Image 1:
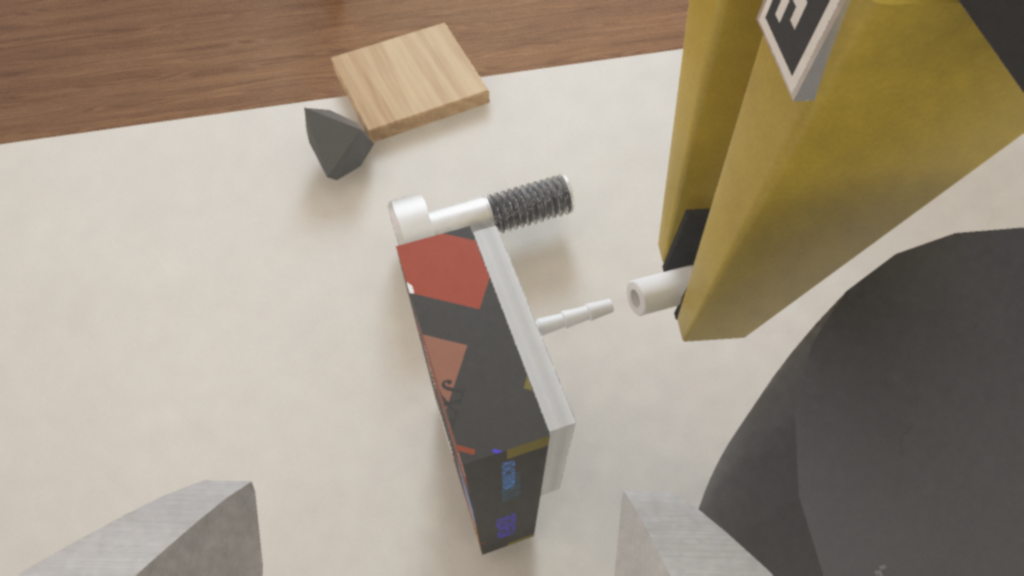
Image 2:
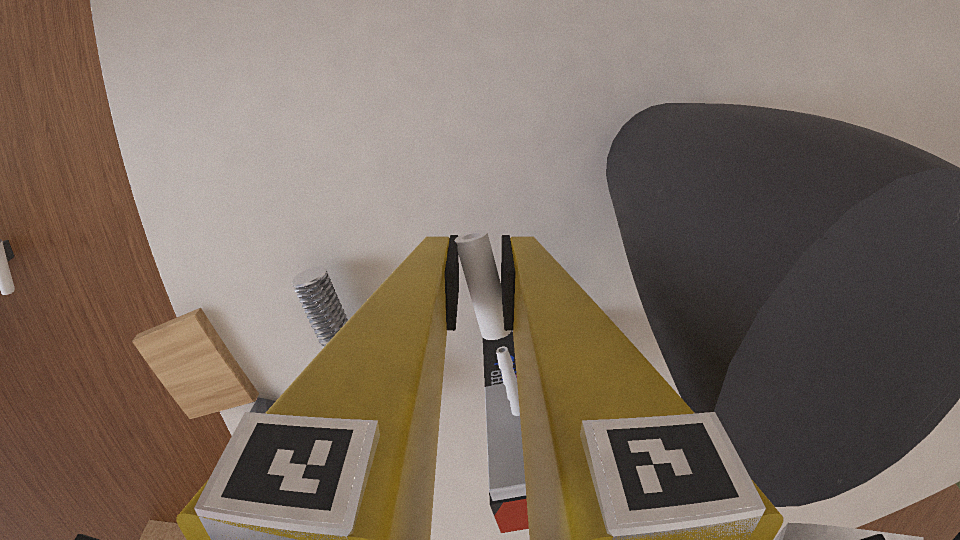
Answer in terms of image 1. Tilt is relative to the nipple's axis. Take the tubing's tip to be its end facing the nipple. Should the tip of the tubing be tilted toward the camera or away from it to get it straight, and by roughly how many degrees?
Away from the camera, 7°

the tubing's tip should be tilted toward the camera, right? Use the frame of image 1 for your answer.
no

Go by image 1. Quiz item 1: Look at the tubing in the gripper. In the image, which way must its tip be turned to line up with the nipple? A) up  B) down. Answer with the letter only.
B
